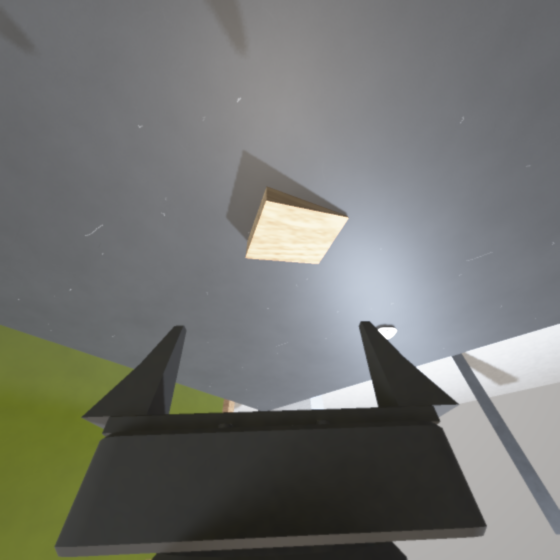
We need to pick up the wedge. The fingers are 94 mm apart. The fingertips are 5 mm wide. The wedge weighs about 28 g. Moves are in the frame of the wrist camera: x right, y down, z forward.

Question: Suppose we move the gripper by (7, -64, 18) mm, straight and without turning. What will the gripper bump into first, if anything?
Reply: Nothing

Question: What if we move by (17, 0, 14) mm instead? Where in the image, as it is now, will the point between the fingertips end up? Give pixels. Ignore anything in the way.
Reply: (302, 320)

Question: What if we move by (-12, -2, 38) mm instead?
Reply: (258, 312)
